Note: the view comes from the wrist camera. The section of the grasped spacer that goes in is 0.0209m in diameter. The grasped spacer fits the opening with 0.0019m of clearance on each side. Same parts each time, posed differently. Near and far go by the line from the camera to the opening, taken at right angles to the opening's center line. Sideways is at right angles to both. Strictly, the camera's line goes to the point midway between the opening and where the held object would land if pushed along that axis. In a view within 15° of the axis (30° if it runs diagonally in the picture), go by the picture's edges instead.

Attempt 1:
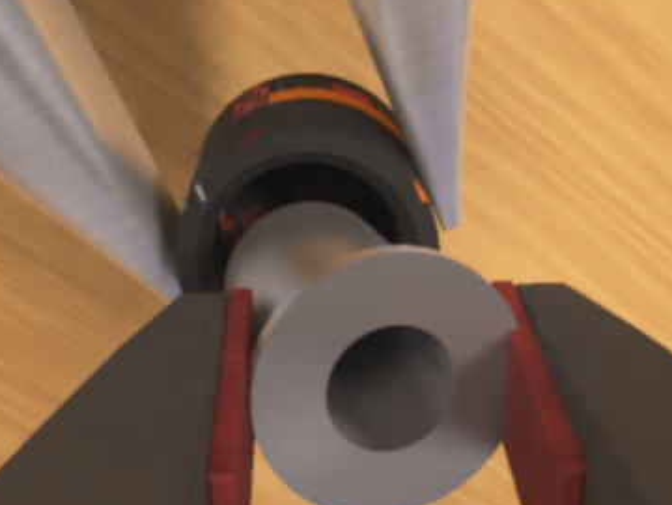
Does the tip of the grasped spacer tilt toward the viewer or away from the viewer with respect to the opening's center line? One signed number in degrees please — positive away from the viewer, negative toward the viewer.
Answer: 4
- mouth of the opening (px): (307, 259)
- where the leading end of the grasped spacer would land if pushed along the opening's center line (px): (307, 270)
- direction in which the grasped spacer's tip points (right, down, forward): [-0.25, -0.32, 0.92]

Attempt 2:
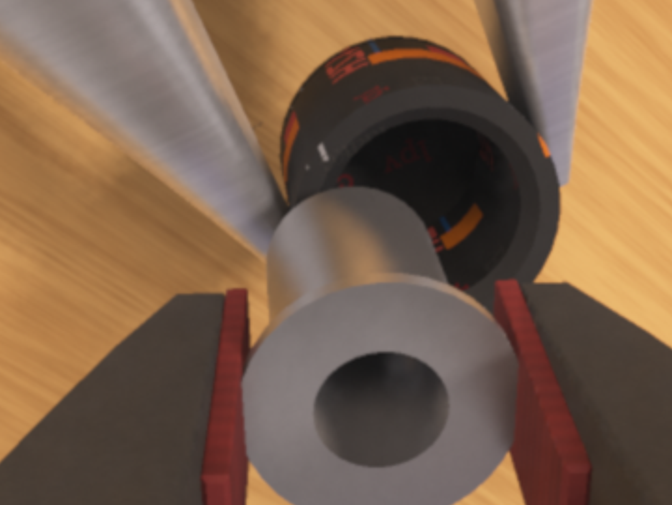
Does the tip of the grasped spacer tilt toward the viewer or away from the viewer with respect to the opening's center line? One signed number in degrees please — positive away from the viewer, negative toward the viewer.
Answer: -3
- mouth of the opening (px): (428, 218)
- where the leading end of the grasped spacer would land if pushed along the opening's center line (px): (346, 255)
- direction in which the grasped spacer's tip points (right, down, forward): [-0.06, -0.45, 0.89]

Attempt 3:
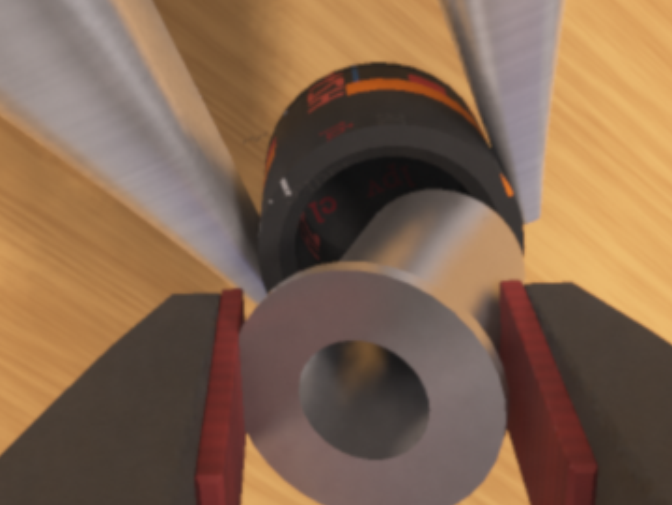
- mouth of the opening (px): (391, 253)
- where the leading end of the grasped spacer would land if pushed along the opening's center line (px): (436, 255)
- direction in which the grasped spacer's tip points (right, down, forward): [0.33, -0.41, 0.85]

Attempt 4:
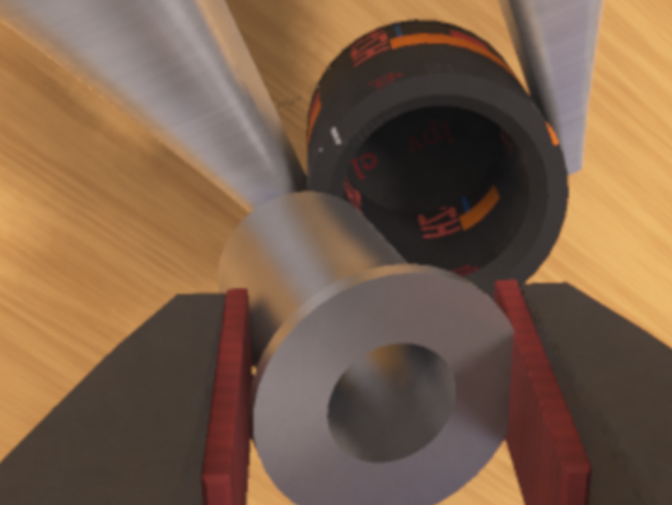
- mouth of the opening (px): (438, 201)
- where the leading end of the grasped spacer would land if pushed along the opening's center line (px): (300, 240)
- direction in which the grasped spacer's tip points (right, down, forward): [-0.28, -0.41, 0.87]

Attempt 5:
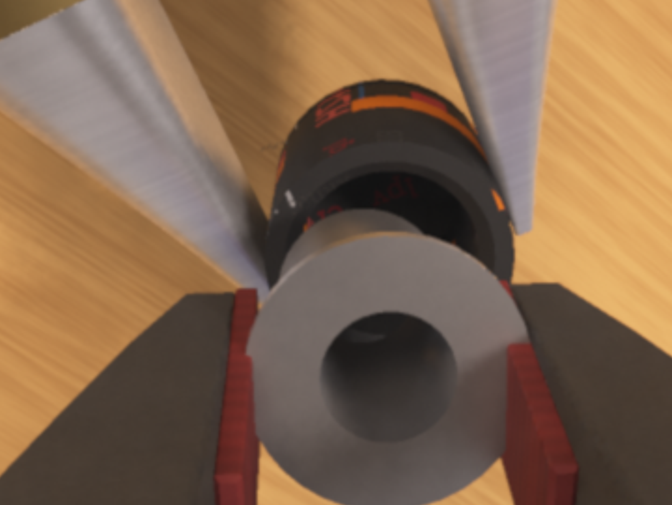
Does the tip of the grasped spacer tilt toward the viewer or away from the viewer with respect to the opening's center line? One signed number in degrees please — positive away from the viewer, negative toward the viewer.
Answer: 10
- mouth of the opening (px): (389, 261)
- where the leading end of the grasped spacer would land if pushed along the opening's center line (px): (360, 252)
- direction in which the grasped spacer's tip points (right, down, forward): [-0.03, -0.25, 0.97]

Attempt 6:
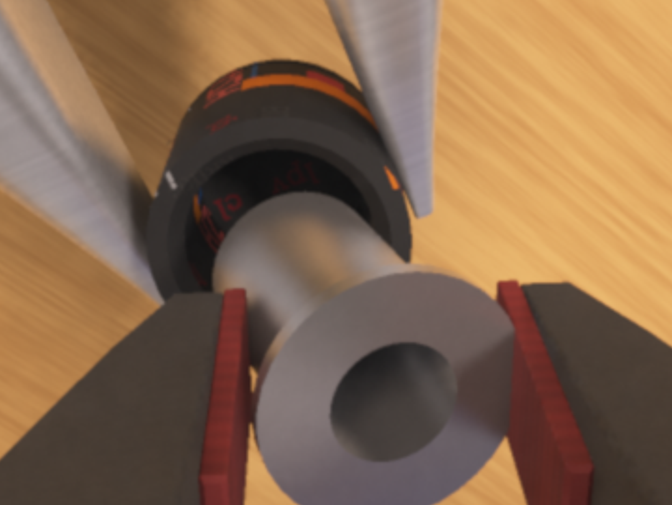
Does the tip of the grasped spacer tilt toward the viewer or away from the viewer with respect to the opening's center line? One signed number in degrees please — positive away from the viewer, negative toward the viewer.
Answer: 0
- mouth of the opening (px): (279, 246)
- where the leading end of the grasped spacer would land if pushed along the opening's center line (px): (295, 257)
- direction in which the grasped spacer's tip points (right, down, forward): [-0.30, -0.40, 0.86]

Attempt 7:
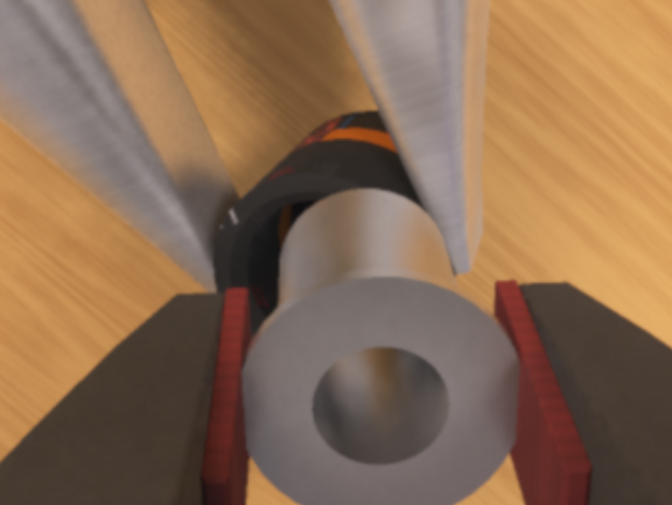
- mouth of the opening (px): (320, 284)
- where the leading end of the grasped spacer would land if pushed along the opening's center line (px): (400, 215)
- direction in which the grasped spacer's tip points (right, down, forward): [0.00, -0.43, 0.90]

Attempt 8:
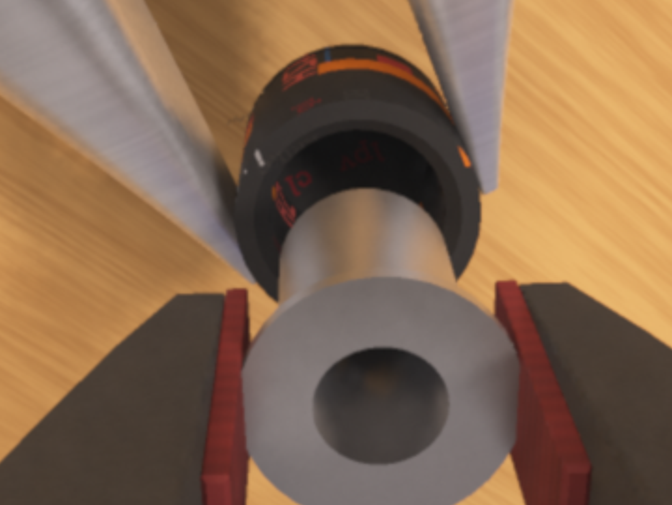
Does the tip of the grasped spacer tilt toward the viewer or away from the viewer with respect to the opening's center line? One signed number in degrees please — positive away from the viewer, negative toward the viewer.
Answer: 0
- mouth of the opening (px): (357, 220)
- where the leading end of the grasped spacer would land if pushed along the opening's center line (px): (357, 220)
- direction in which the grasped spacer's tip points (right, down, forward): [0.00, -0.43, 0.90]
